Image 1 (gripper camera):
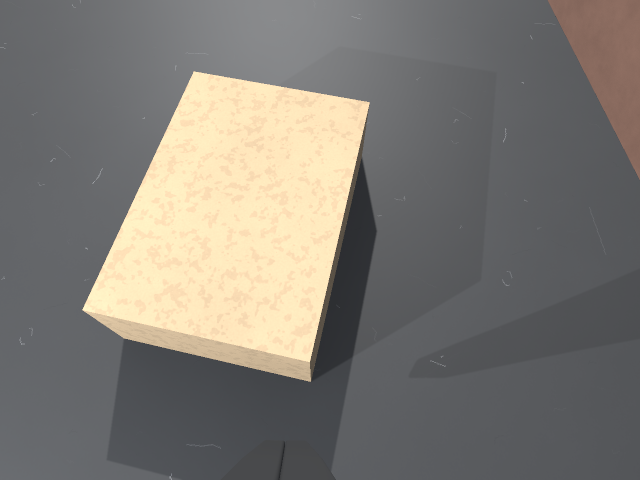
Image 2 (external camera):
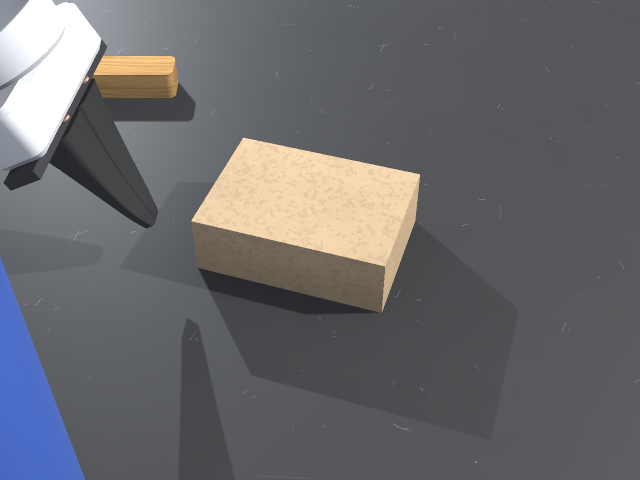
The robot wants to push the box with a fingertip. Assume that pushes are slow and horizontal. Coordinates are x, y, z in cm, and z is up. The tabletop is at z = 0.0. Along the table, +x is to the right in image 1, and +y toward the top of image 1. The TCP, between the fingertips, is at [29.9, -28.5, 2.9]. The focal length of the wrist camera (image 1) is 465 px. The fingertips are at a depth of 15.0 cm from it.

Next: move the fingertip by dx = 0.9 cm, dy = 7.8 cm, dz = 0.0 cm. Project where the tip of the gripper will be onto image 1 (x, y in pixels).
[315, 232]

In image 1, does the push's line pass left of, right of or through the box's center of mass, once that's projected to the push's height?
Right of it

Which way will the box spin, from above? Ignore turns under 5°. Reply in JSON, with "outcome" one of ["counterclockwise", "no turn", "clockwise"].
{"outcome": "counterclockwise"}

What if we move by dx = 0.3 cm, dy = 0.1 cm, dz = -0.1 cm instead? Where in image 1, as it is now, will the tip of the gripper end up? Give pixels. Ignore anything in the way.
[294, 444]
